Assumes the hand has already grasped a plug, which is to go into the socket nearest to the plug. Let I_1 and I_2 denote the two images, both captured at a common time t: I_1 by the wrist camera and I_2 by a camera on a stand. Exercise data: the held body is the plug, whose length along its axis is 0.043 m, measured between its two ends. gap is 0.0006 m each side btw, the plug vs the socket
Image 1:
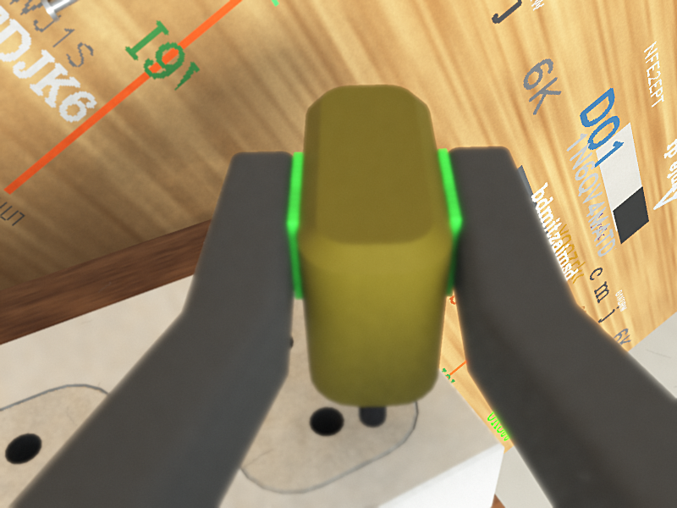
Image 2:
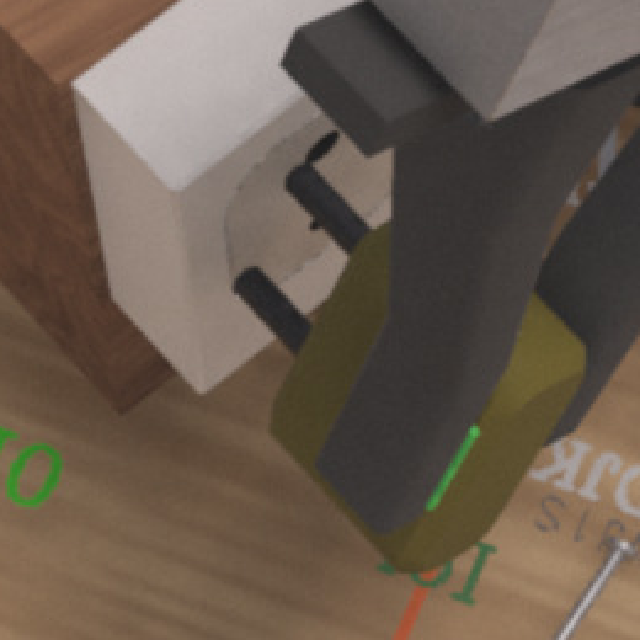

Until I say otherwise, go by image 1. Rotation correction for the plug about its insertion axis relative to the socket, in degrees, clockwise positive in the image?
-28
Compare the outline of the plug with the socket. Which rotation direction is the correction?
Counterclockwise
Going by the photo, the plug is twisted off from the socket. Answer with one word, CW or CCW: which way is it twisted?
CW
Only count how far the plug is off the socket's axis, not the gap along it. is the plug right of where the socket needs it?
yes
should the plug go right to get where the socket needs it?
no
